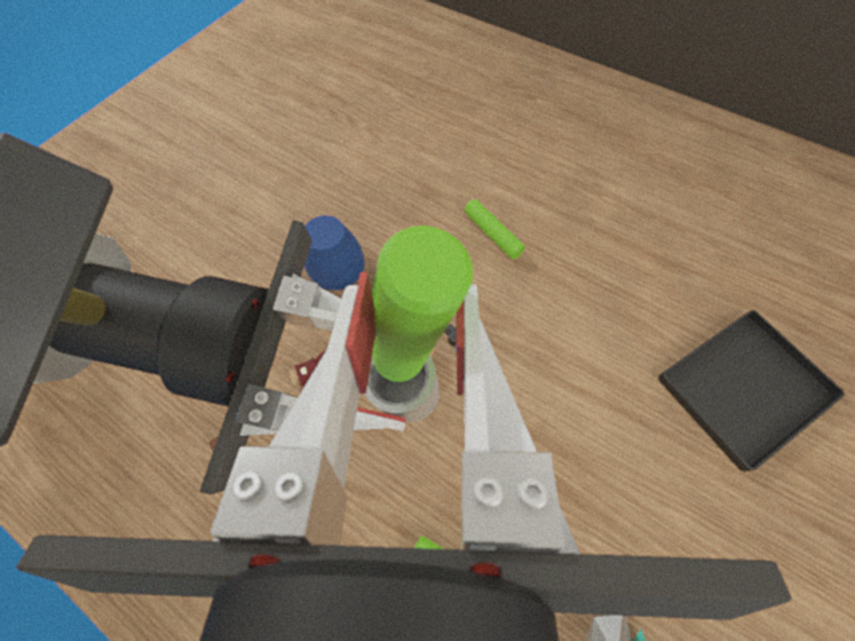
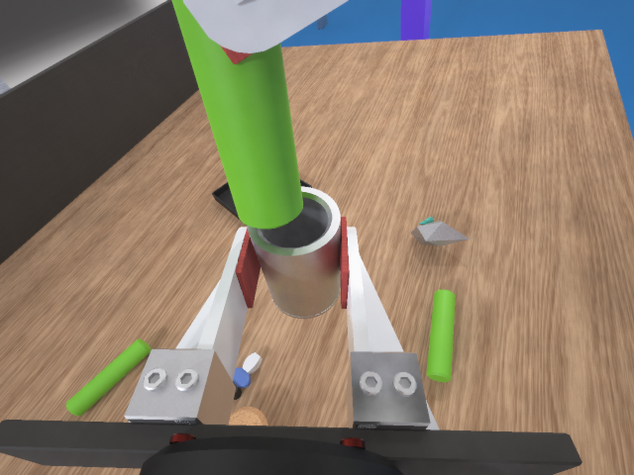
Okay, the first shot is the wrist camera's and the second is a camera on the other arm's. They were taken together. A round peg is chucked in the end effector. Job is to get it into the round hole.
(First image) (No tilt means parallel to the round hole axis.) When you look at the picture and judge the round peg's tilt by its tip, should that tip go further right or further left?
The tip should go further right.
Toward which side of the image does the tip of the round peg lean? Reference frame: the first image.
Left
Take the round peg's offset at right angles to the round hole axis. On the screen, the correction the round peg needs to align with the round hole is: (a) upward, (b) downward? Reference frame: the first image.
(b) downward
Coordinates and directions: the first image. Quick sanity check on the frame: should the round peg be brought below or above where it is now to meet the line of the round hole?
Below
